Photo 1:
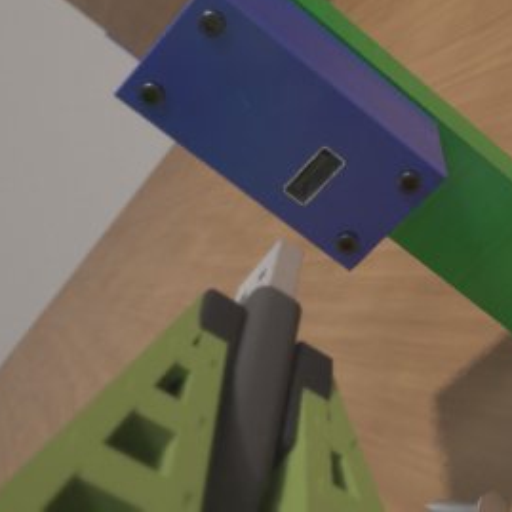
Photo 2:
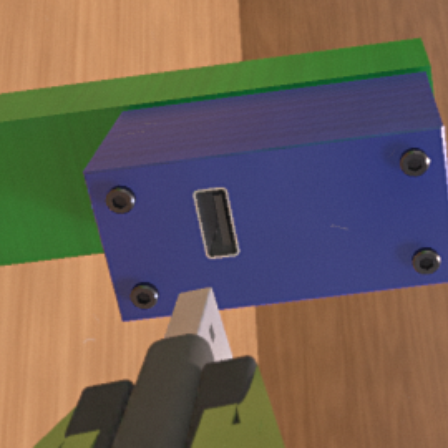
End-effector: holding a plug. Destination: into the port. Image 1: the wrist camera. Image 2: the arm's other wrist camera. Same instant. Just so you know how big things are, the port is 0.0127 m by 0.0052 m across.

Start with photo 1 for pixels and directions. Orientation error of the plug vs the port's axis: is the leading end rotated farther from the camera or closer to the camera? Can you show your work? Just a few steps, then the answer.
Leading end at [271, 270]
30 mm back along its center line: [225, 436]
If it were straight, that would be at [235, 429]
The difference has a component of 8.6 px farther from the camera
At about 6.72 px/mm, that's 8.6 / 6.72 = 1.3 mm
Its tail end leans asin(1.3 / 30) = 2° that way, so its leading end points closer to the camera
Final answer: Closer

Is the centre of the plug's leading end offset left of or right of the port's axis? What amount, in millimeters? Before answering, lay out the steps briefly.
Leading end at [271, 270], port at [313, 176]
Gap along the axis ≈ 32.0 mm
Pushed straight in, it lands at [294, 172]
Its miss has a component of 20.1 px left
Scale that way ≈ 5.0 px/mm
Offset = 20.1 / 5.0 = 4.0 mm
Final answer: 4.0 mm left

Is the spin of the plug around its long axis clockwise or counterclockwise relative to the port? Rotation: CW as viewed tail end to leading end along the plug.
Counterclockwise

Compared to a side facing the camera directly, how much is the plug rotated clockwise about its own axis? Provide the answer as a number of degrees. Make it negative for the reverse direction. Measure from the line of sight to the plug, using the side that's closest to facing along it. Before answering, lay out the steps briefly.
Across its leading end, its midline runs from [259, 262] to [283, 277]
Square to the camera, that would run from [257, 266] to [285, 273]
So it's rolled about 21° clockwise
Final answer: 21
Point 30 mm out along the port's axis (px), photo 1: [298, 267]
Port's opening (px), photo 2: [216, 223]
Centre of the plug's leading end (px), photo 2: [207, 328]
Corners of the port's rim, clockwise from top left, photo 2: [194, 192], [224, 188], [238, 253], [208, 257]
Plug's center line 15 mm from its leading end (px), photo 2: [187, 404]
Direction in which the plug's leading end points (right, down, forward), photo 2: [0.00, -0.27, 0.96]
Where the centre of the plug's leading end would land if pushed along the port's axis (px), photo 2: [234, 210]
